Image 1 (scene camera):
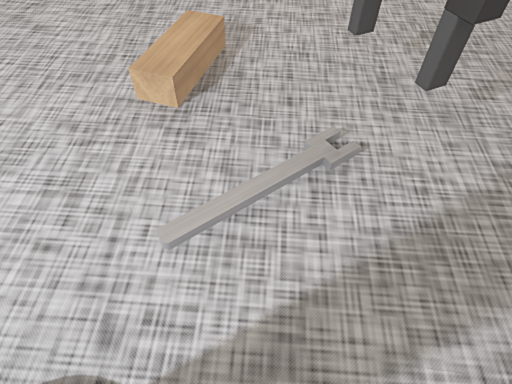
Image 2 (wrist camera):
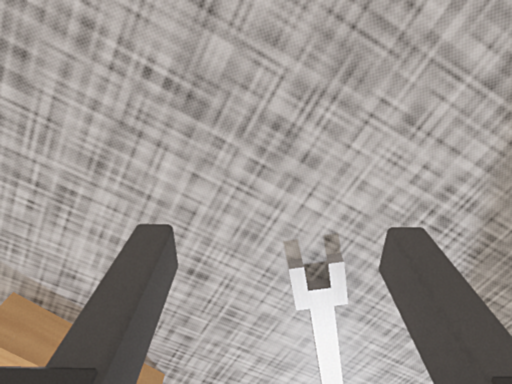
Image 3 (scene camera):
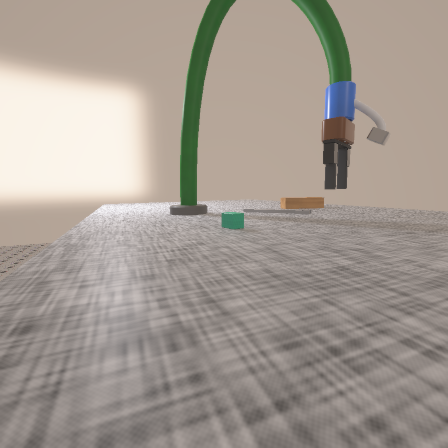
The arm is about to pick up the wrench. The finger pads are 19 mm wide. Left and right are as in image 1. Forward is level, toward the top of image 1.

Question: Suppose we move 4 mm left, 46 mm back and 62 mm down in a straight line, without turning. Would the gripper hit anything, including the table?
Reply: Yes.
